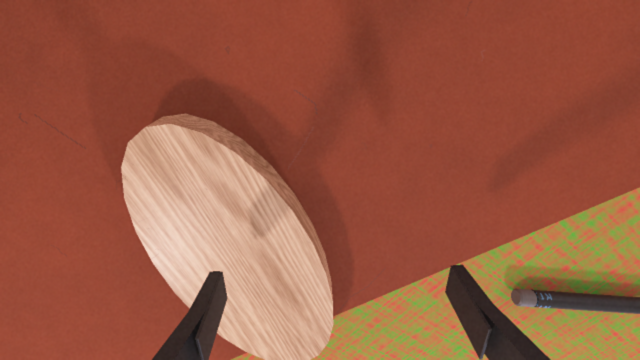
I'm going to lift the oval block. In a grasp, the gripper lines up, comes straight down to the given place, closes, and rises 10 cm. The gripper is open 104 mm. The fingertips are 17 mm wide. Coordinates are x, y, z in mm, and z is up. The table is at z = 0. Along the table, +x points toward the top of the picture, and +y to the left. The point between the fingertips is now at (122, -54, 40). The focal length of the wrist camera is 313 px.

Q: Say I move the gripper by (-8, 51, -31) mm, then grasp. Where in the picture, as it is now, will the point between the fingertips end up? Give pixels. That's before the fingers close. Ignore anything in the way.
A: (242, 255)

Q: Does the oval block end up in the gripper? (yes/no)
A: yes

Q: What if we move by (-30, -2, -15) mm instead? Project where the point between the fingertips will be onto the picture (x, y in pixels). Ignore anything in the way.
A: (338, 303)

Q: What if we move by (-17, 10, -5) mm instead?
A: (316, 301)

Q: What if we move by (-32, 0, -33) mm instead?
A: (331, 283)

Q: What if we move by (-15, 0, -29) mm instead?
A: (332, 264)

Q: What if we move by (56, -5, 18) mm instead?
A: (359, 195)
